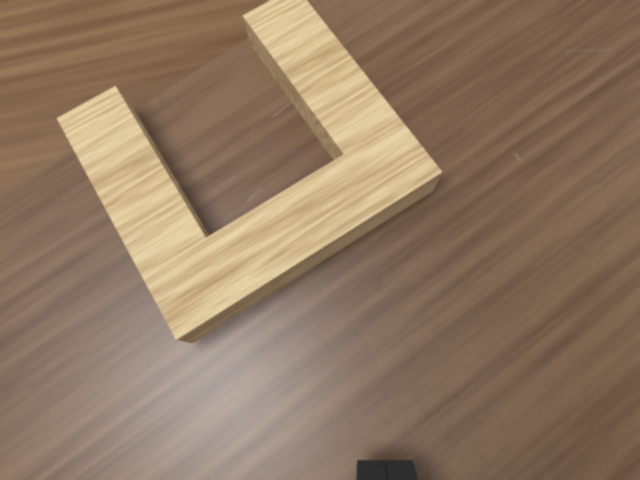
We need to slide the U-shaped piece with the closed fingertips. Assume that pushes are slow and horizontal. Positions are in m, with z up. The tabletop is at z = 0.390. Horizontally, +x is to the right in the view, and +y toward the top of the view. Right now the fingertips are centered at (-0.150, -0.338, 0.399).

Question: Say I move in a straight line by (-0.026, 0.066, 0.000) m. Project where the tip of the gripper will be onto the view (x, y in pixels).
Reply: (286, 219)

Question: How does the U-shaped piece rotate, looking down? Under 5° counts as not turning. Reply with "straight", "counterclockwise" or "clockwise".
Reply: straight
